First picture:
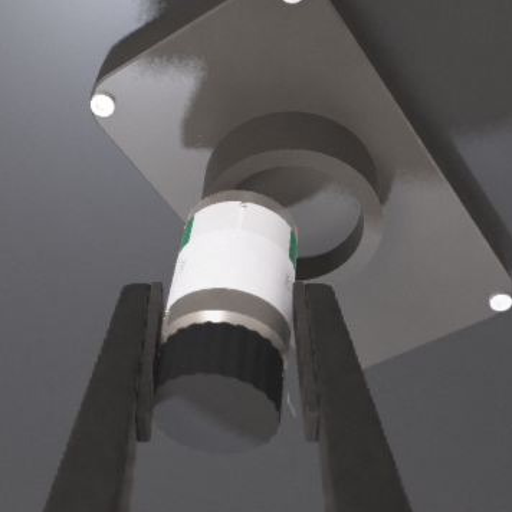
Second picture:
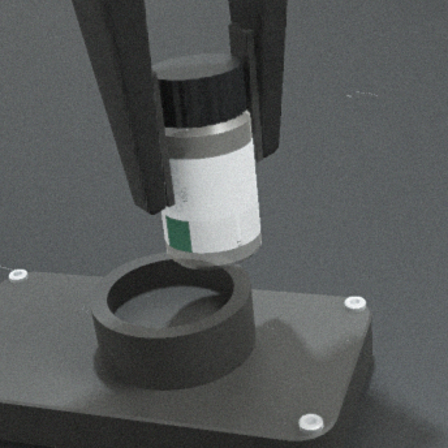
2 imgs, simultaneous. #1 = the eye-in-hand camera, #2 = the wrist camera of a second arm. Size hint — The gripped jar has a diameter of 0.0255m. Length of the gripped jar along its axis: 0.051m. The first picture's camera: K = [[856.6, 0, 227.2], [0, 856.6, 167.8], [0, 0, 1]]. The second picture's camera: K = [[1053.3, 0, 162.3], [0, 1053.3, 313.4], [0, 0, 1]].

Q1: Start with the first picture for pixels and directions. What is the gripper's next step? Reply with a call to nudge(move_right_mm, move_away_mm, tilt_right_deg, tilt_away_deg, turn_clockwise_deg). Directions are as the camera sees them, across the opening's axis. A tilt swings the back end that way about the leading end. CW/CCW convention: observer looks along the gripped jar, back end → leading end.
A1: nudge(11.3, 7.3, 3, -5, 0)
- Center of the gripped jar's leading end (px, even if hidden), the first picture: (242, 227)
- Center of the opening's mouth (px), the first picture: (290, 226)
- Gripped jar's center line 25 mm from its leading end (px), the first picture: (229, 309)
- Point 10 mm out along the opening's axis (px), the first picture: (290, 252)
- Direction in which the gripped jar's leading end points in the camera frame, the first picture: [0.12, -0.62, 0.78]
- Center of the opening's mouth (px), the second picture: (170, 291)
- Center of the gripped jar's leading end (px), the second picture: (214, 252)
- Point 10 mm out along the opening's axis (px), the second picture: (165, 260)
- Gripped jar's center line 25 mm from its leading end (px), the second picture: (204, 165)
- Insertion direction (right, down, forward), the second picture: [0.13, 0.83, 0.54]
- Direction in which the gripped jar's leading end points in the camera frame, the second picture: [0.12, 0.88, 0.45]
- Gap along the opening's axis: 10 mm
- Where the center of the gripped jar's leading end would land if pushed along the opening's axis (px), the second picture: (218, 285)
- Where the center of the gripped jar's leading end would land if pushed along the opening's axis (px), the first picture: (244, 200)
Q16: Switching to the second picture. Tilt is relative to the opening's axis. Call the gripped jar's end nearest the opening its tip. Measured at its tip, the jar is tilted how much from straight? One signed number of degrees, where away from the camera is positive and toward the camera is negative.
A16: -6°
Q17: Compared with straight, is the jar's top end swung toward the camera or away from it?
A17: The top end is swung away from the camera.
